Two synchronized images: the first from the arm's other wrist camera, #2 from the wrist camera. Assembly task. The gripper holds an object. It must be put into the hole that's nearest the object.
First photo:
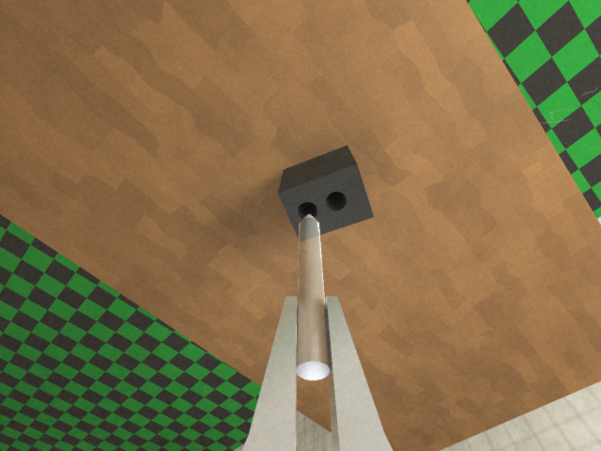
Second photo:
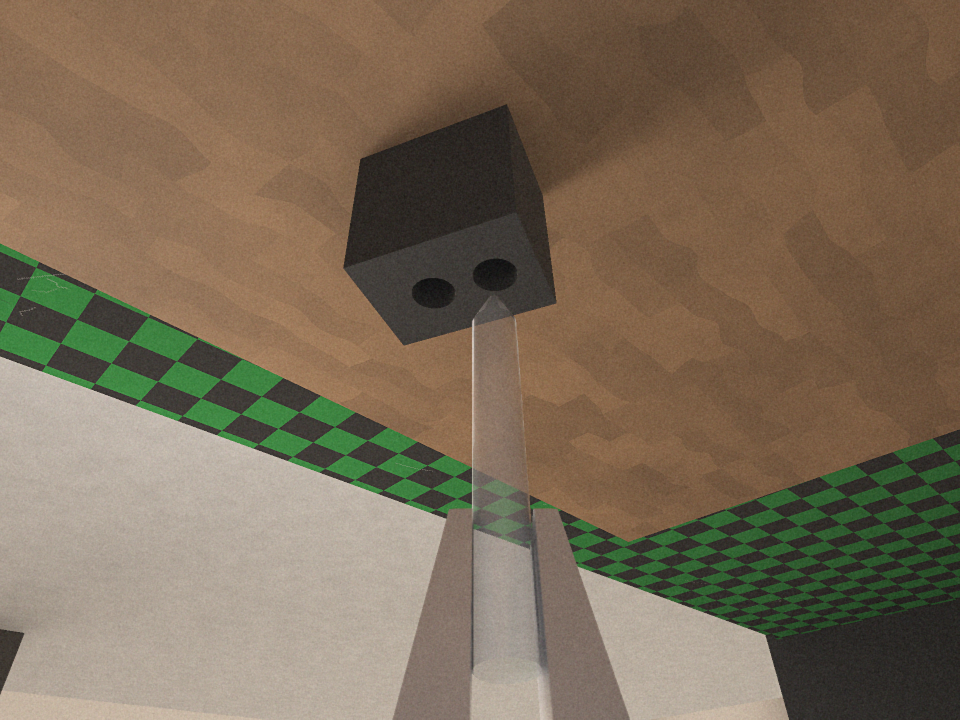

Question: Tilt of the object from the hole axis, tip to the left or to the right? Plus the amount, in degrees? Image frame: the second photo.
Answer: 0°
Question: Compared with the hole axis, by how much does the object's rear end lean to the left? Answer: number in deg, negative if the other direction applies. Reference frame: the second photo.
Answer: 0
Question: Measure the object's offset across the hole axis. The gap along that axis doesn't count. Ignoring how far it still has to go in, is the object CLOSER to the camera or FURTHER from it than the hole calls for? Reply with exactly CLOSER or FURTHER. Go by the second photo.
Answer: FURTHER
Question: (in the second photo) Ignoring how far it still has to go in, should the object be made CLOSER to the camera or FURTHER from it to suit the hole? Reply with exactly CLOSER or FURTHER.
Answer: CLOSER
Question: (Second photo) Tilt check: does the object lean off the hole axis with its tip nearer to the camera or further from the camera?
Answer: further
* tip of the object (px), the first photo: [308, 216]
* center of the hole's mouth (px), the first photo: [307, 211]
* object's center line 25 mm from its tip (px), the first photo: [309, 241]
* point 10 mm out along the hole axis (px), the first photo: [307, 218]
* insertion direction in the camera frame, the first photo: [0.02, -0.45, 0.89]
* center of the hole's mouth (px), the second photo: [495, 275]
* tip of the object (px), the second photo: [493, 299]
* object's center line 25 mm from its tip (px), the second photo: [495, 362]
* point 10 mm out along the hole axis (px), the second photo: [496, 301]
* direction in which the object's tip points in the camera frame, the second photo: [-0.01, -0.70, 0.72]
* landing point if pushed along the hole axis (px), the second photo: [492, 277]
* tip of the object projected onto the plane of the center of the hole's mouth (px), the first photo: [308, 210]
